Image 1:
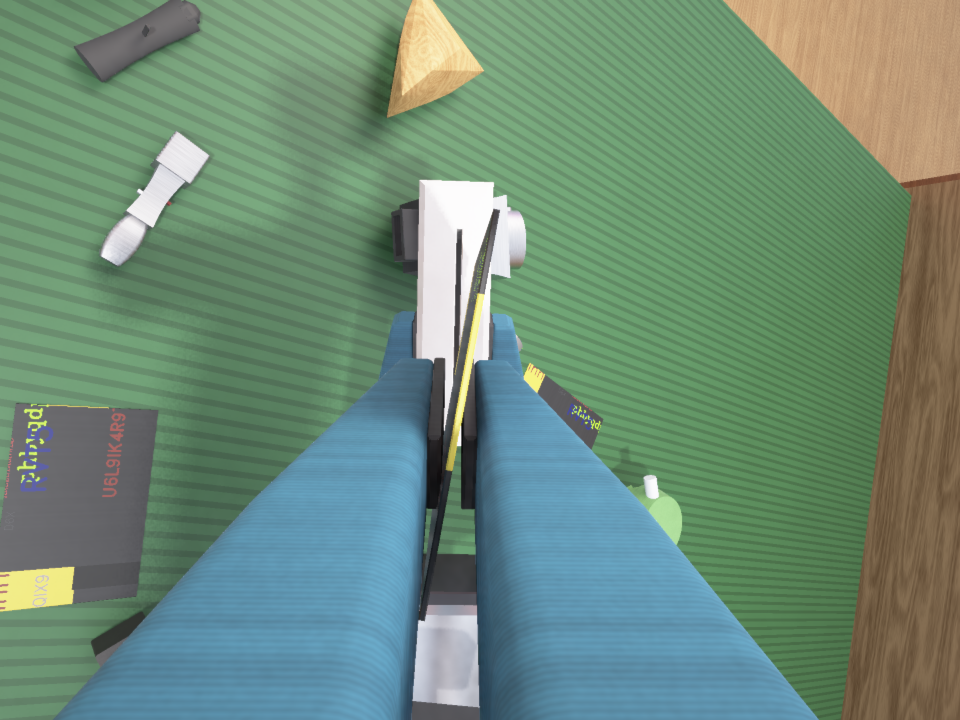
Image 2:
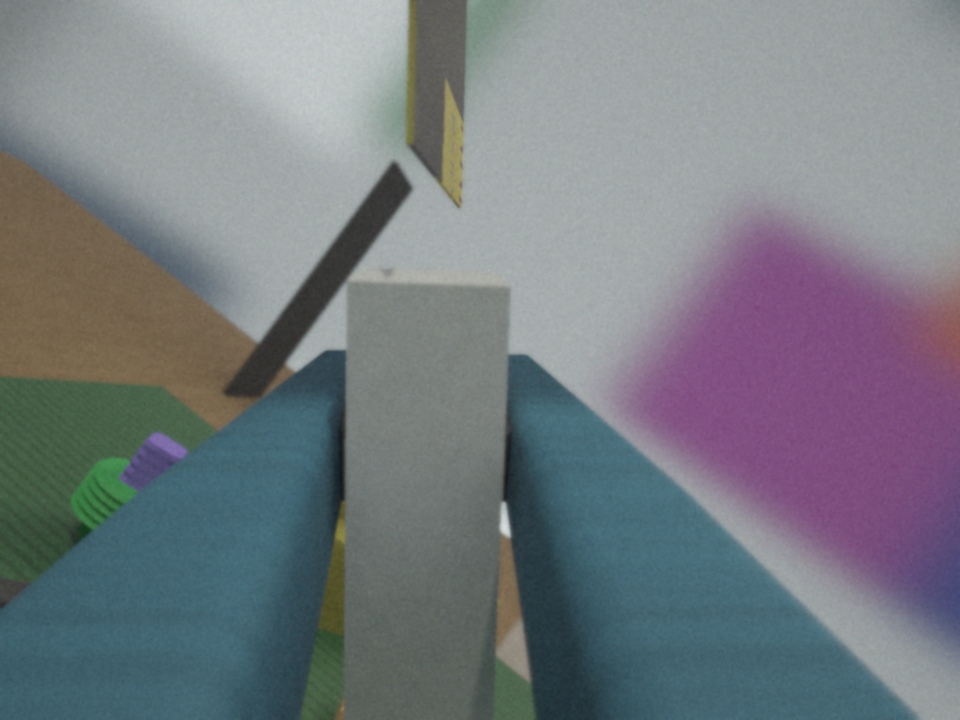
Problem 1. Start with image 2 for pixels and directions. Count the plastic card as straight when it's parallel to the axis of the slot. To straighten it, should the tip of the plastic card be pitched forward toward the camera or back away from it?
The tip should be pitched back away from the camera.
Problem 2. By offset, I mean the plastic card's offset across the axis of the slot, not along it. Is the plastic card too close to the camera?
Yes.
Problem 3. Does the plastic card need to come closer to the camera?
No.
